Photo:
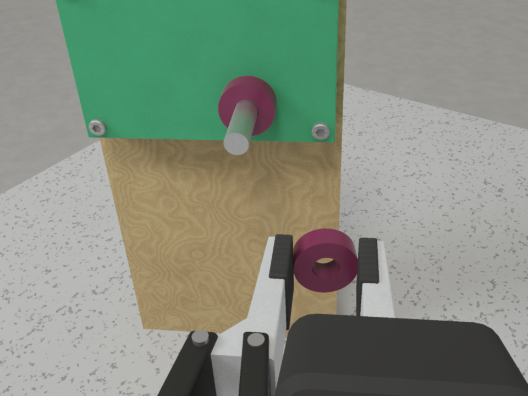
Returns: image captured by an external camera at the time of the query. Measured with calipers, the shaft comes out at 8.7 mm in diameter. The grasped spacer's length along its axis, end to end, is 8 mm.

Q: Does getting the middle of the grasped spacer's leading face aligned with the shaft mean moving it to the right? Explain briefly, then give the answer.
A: Leading end at (323, 252), shaft at (236, 144)
Gap along the axis ≈ 17.4 mm
Pushed straight on, it lands at (325, 221)
Its miss has a component of 101.1 px to the right
Scale that way ≈ 2.85 px/mm
Offset = 101.1 / 2.85 = 35.5 mm
=> No
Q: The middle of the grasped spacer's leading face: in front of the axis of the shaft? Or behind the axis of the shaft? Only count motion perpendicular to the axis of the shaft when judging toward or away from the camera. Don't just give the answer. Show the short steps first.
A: Leading end at (323, 252), shaft at (236, 144)
Gap along the axis ≈ 17.4 mm
Pushed straight on, it lands at (325, 221)
Its miss has a component of 61.7 px away from the viewer
Scale that way ≈ 2.35 px/mm
Offset = 61.7 / 2.35 = 26.3 mm
=> Behind
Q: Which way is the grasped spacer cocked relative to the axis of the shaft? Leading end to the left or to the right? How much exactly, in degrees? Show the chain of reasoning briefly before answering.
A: Leading end at (323, 252)
10 mm back along its center line: (326, 272)
If it were straight, that would be at (322, 272)
The difference has a component of 3.7 px to the right
At about 3.07 px/mm, that's 3.7 / 3.07 = 1.2 mm
Its tail end leans asin(1.2 / 10) = 7° that way, so its leading end points to the left
=> Left, 7 degrees
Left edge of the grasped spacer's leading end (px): (292, 250)
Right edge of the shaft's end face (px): (248, 146)
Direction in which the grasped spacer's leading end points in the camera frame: [-0.01, -0.56, 0.83]
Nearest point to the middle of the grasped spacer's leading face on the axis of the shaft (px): (227, 171)
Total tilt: 7 degrees
